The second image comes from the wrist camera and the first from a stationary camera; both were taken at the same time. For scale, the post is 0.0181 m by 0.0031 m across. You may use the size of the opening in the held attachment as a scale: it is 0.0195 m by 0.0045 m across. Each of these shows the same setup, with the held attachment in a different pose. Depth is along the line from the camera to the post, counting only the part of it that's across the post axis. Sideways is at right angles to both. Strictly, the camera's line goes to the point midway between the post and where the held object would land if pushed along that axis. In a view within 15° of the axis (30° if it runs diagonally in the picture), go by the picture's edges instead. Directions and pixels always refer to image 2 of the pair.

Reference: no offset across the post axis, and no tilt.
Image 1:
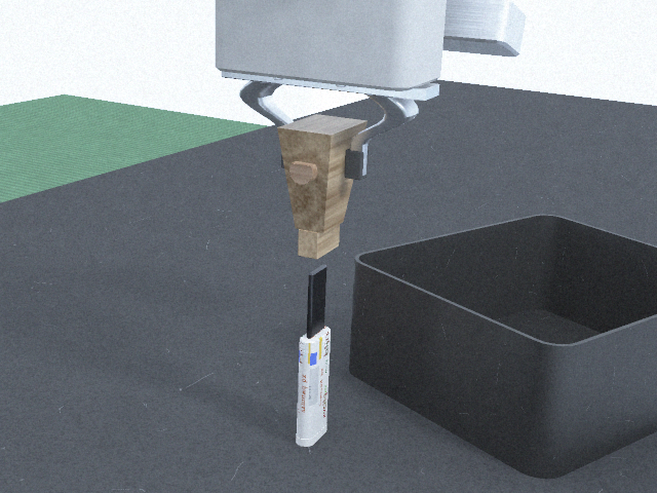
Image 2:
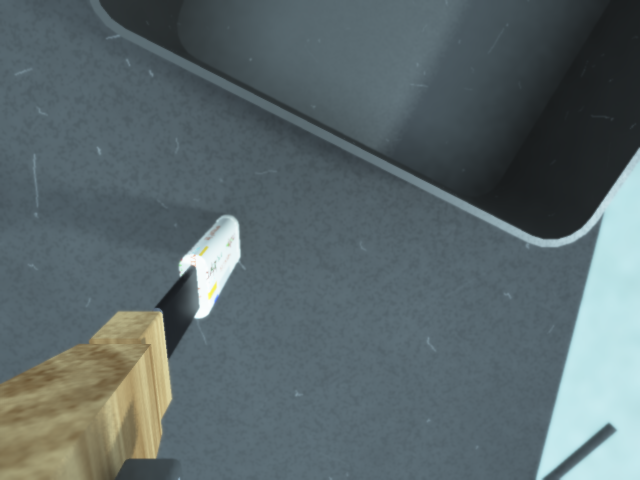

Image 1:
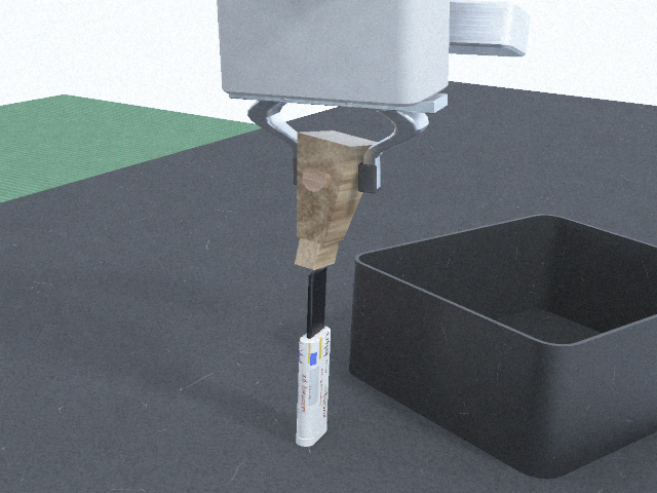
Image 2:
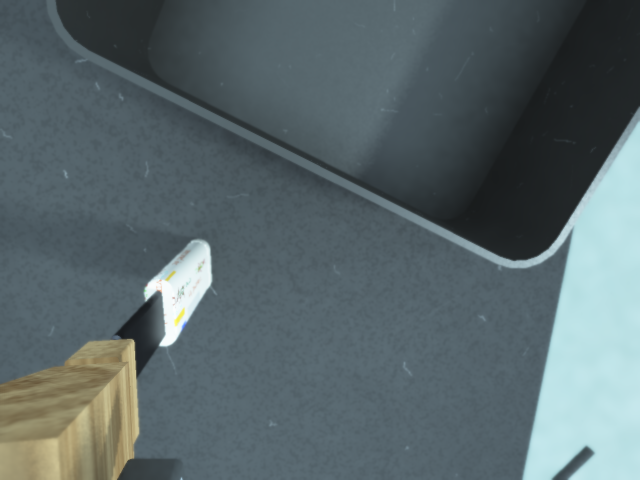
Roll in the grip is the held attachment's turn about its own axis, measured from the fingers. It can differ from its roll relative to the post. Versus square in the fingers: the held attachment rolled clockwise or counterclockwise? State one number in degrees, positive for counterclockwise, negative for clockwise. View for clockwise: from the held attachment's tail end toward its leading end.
1

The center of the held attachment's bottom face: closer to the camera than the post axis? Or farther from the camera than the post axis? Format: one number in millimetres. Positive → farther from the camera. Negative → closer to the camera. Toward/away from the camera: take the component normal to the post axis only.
3.1

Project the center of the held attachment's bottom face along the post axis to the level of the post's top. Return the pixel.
(119, 380)

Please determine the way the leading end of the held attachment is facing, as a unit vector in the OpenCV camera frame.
[-0.16, -0.08, 0.98]

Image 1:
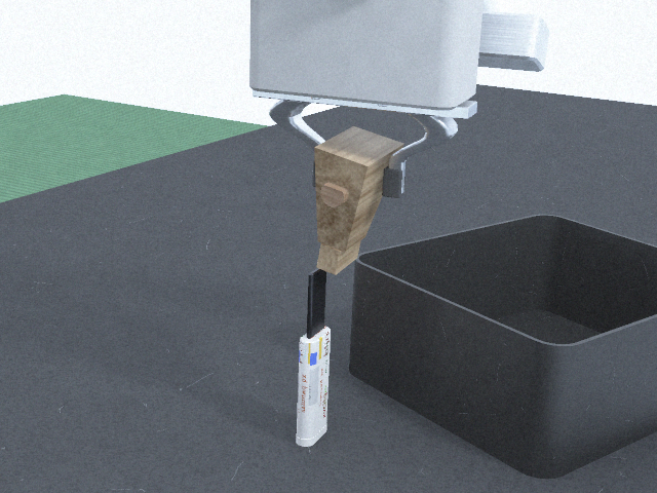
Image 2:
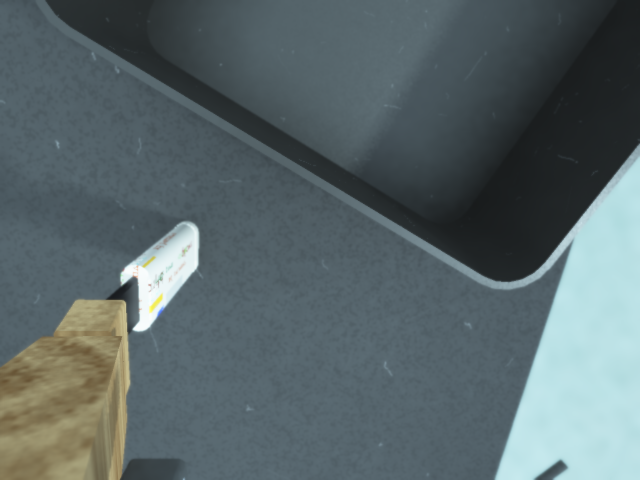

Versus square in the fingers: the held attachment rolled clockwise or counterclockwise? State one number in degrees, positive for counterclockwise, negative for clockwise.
-7

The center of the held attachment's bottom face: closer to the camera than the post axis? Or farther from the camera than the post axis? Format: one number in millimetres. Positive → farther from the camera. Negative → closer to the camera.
-10.0

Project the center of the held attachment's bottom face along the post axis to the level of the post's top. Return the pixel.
(109, 338)

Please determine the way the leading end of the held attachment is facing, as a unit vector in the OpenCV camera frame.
[-0.18, -0.37, 0.91]

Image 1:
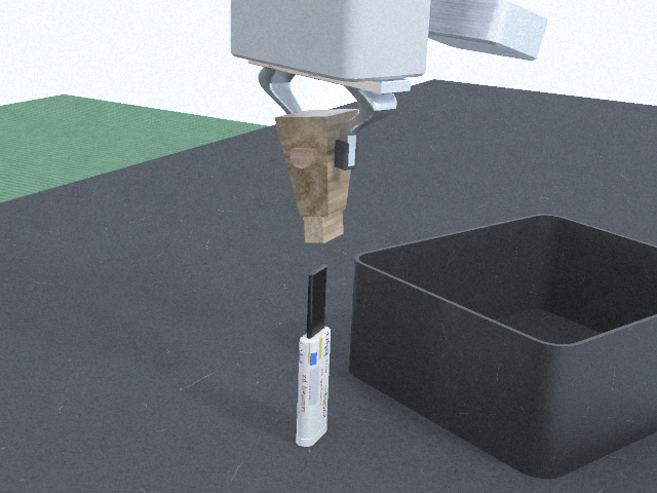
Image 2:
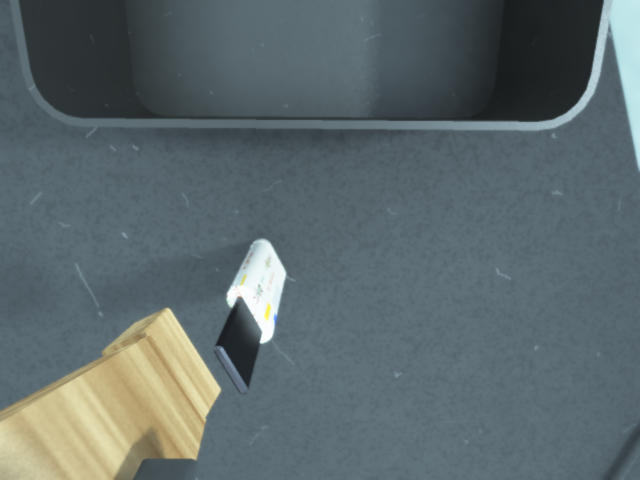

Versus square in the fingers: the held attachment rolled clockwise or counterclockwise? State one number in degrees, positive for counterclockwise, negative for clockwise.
28

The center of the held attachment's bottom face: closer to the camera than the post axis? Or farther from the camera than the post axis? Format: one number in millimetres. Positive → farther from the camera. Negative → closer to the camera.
-6.7

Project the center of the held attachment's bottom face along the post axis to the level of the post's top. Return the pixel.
(191, 334)

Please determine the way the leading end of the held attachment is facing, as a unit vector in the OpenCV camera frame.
[0.14, -0.29, 0.95]

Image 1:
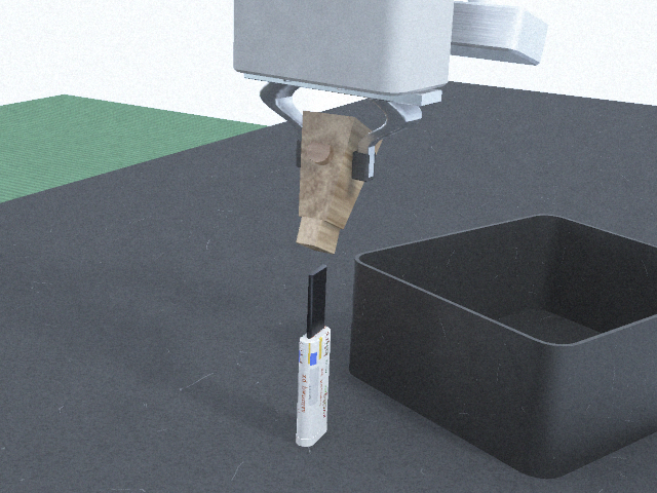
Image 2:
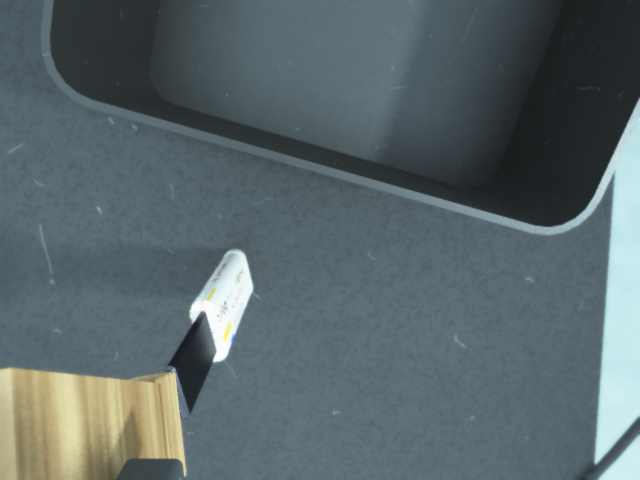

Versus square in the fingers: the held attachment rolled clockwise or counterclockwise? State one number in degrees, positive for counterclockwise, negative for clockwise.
10

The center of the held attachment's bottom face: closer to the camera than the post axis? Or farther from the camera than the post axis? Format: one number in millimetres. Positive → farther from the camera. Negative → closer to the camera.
1.8

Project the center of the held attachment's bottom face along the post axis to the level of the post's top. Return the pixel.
(173, 398)

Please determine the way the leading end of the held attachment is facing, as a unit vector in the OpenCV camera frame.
[0.08, 0.15, 0.99]
